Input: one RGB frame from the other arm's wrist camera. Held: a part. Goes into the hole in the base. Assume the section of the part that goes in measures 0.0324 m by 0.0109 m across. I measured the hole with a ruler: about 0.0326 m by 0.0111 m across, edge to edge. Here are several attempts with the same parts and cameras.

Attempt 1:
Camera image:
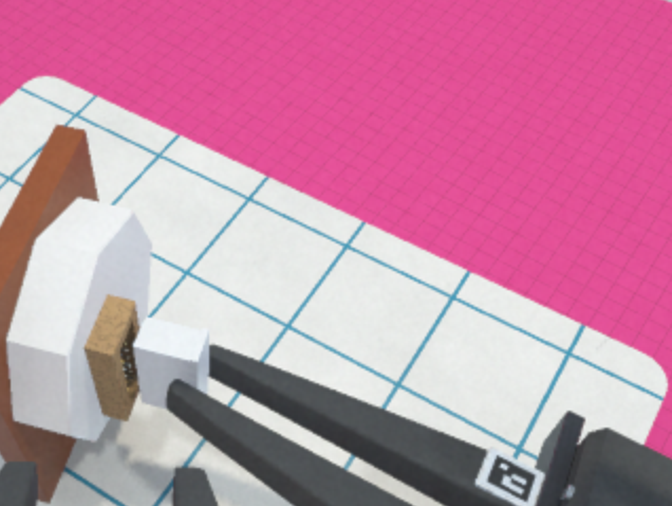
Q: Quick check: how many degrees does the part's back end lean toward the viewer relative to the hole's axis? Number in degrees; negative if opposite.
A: 0
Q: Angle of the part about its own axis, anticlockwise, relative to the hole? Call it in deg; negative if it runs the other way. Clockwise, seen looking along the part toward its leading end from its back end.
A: -2
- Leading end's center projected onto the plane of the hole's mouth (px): (133, 359)

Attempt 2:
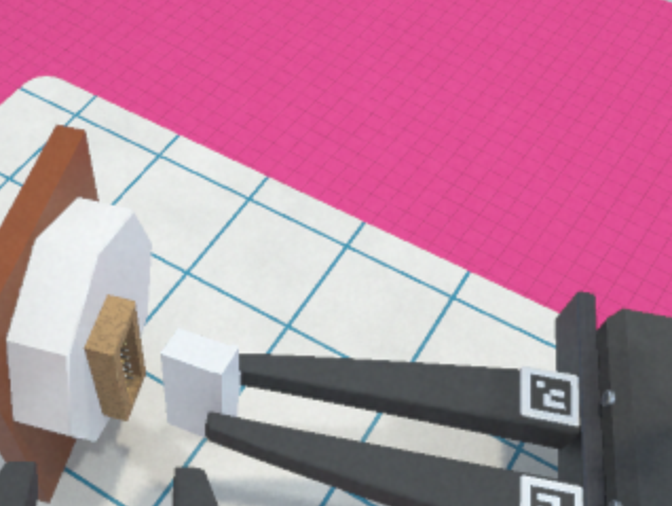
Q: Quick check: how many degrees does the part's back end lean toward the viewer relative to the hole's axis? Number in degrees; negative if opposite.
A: 9
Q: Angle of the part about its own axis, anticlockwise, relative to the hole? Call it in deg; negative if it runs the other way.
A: -10
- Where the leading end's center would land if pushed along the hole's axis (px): (129, 366)

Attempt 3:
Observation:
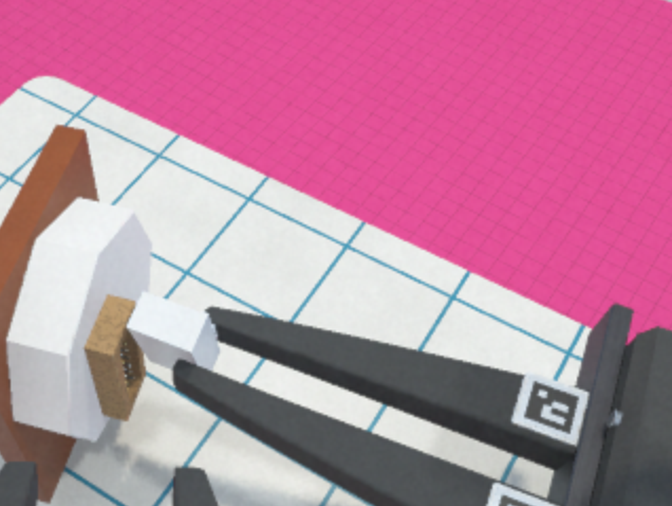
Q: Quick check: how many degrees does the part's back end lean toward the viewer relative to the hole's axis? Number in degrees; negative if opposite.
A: 3
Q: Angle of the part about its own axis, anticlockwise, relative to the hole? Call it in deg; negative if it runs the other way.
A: 16
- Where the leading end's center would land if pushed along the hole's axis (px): (130, 324)

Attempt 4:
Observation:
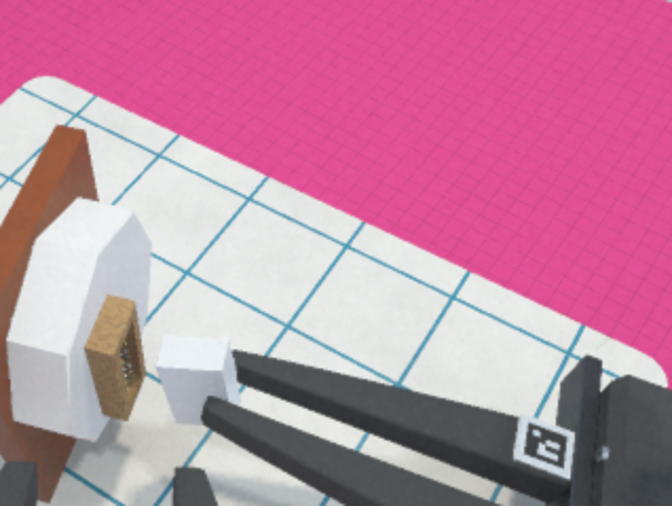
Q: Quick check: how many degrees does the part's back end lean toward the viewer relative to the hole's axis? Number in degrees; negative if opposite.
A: 4
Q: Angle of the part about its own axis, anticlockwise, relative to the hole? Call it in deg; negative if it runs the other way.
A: -1
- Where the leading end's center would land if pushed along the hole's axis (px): (129, 371)

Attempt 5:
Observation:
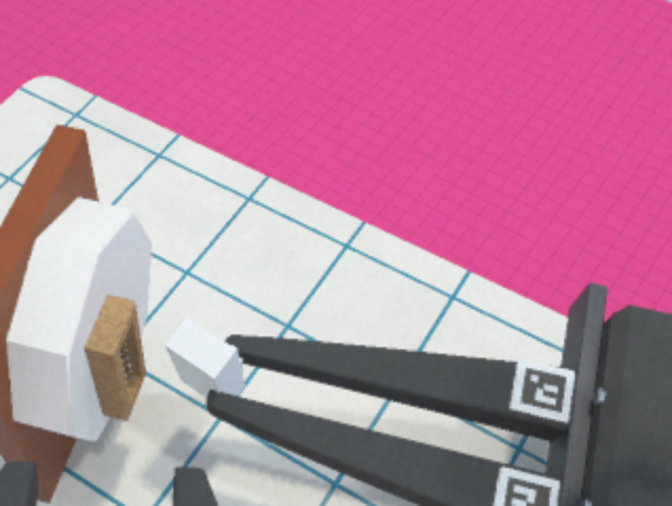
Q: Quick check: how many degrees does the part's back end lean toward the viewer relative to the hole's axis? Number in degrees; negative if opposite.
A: 10
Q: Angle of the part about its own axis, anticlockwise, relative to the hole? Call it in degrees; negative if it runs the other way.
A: 12
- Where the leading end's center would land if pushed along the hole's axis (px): (148, 341)

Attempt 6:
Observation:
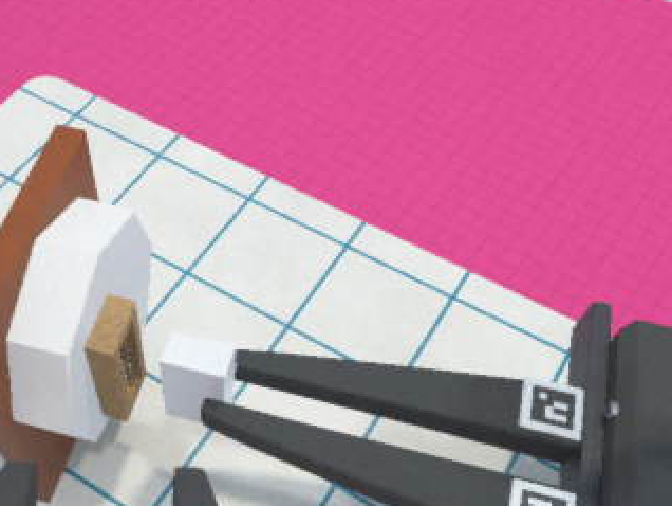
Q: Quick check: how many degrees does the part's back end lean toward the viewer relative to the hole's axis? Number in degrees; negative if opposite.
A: 0
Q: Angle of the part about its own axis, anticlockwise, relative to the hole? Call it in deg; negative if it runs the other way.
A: 0
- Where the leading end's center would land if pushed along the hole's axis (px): (131, 365)

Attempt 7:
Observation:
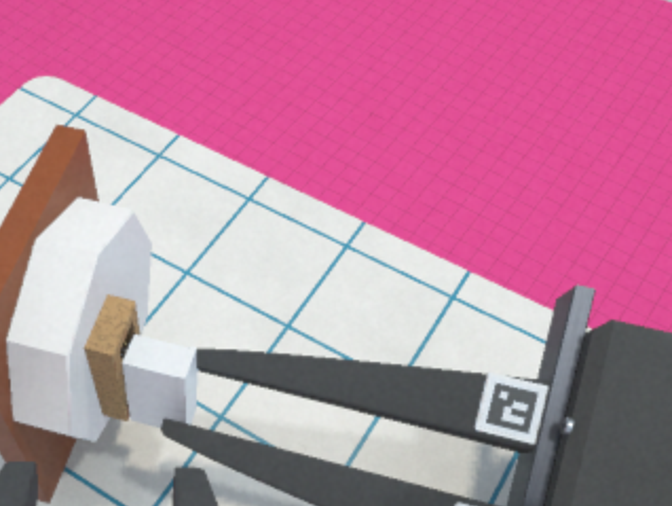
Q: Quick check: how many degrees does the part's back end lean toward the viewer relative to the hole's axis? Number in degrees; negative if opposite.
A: 0
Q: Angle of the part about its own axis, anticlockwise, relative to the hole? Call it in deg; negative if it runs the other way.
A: -4
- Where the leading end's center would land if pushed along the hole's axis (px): (131, 379)

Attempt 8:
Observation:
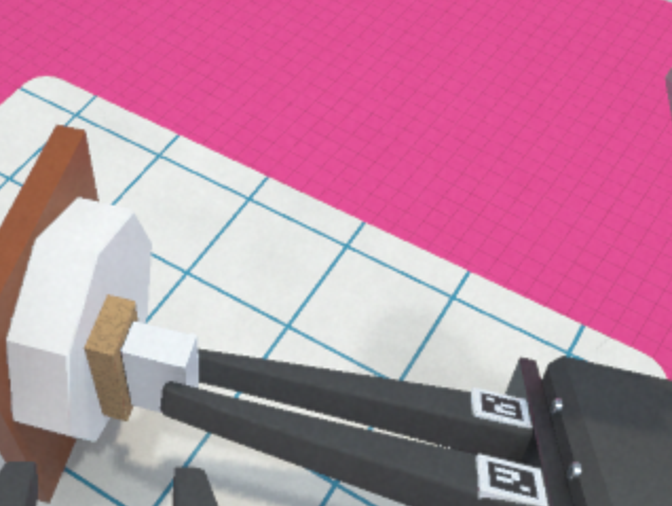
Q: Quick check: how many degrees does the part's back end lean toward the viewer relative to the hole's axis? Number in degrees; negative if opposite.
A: 0
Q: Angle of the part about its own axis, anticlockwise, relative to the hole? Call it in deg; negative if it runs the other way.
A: 0
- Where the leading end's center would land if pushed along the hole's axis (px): (131, 365)
